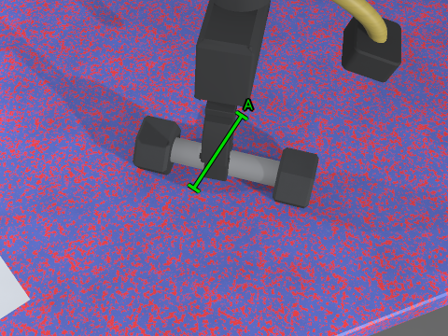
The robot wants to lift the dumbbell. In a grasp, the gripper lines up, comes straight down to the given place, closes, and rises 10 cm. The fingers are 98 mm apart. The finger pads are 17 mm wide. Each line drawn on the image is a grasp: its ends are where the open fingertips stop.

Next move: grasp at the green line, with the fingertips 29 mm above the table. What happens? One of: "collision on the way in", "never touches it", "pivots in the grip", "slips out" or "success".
slips out
